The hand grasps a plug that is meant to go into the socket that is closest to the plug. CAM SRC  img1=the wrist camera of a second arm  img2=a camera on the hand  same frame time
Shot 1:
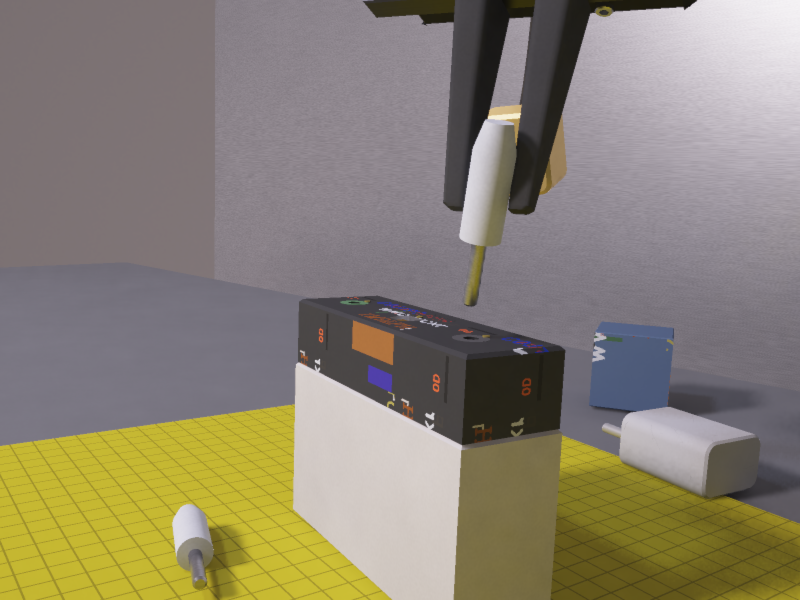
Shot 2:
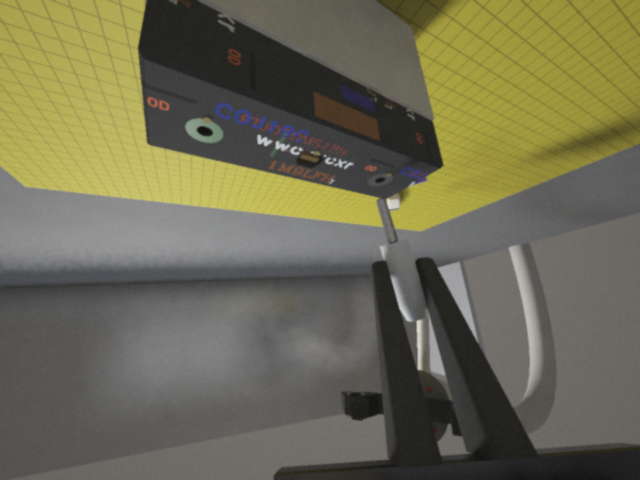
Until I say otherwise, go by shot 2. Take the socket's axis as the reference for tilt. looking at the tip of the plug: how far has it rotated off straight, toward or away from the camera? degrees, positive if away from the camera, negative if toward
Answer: -13.5°
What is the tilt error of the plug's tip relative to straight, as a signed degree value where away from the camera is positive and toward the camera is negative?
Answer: -13.5°
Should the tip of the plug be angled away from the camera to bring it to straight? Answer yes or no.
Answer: yes
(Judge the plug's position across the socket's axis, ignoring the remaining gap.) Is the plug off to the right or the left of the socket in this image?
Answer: The left
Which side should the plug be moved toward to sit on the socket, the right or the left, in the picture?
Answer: right
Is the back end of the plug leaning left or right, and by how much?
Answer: Right, 7.4°
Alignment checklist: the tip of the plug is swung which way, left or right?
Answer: left
